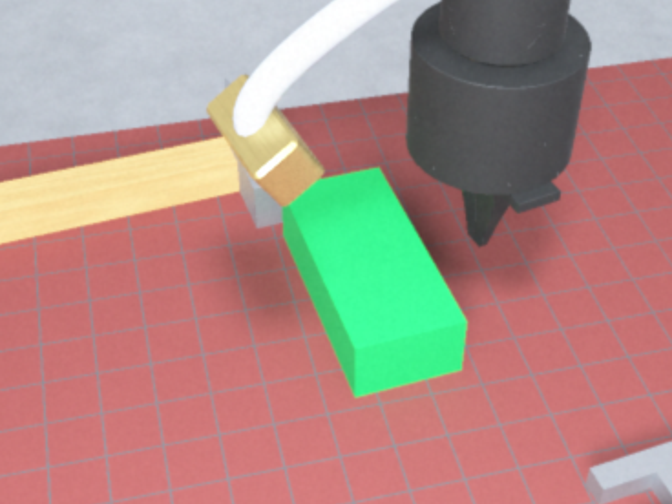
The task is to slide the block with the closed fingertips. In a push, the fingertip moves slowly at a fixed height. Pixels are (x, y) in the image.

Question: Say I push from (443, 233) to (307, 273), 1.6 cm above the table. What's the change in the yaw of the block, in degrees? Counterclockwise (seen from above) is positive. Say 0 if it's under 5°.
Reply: 35

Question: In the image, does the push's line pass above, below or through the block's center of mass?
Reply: Above it

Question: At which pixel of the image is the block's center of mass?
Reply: (367, 275)

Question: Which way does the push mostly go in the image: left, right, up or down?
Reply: left
